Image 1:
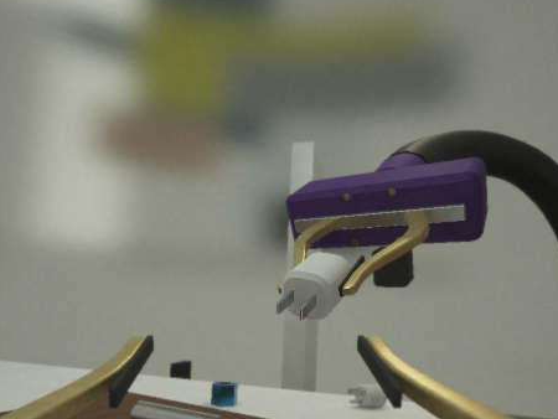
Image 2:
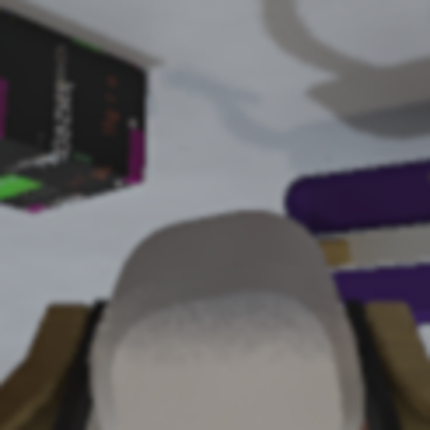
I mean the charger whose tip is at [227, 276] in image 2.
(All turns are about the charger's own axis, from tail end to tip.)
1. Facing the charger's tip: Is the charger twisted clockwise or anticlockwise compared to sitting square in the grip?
clockwise
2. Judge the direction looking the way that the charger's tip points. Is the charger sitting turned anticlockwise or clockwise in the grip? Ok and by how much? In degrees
anticlockwise, 11°
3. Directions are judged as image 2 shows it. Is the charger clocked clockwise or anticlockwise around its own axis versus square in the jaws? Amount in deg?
anticlockwise, 11°
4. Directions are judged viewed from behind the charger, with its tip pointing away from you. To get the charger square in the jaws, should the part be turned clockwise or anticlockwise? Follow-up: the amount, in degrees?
clockwise, 11°
